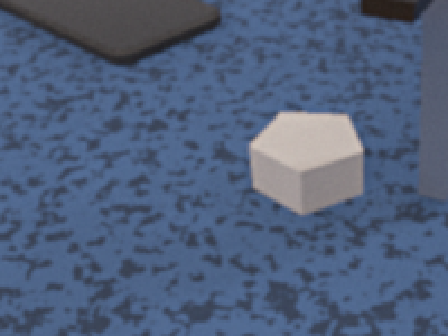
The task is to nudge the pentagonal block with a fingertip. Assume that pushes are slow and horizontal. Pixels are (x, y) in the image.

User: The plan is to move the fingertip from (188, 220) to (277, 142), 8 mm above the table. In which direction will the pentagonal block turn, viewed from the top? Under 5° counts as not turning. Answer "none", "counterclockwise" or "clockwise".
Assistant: clockwise
